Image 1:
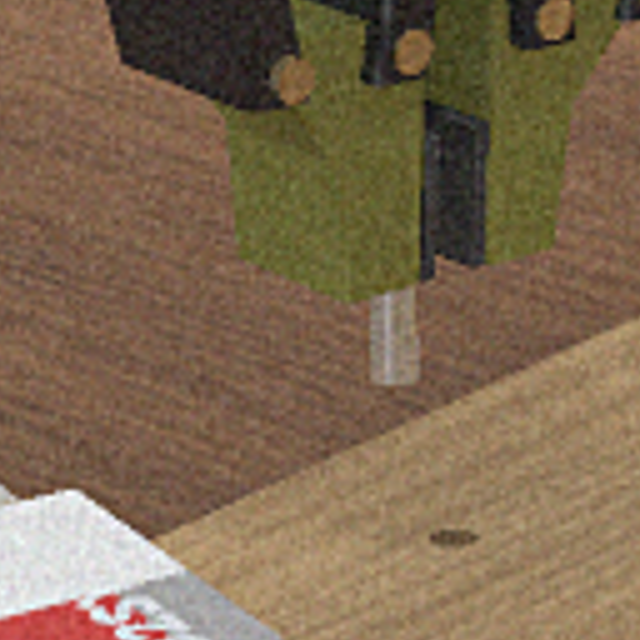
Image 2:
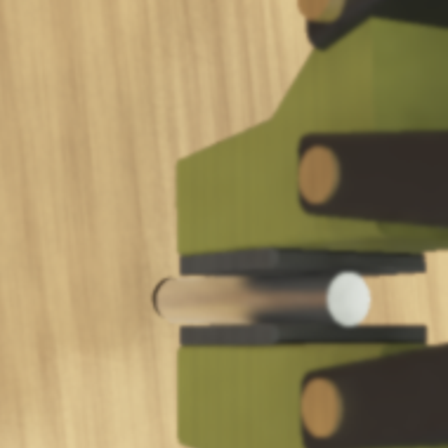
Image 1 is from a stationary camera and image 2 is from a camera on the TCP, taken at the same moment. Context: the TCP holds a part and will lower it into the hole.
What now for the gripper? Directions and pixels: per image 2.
Move the part 0.009 m away from the camera. Then guide it straight in.
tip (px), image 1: (394, 378)
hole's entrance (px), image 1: (452, 538)
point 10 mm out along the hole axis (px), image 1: (450, 450)
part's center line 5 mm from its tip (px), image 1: (393, 332)
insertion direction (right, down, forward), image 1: [0.08, 0.88, 0.47]
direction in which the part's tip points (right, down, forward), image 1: [0.06, 0.88, 0.46]
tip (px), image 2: (175, 300)
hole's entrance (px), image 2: (170, 298)
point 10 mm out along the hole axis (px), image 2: (214, 299)
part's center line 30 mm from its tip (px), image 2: (346, 299)
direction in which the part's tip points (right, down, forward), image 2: [-0.48, 0.05, 0.88]
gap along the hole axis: 0.016 m
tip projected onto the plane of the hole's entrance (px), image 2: (107, 297)
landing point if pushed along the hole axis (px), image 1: (398, 516)
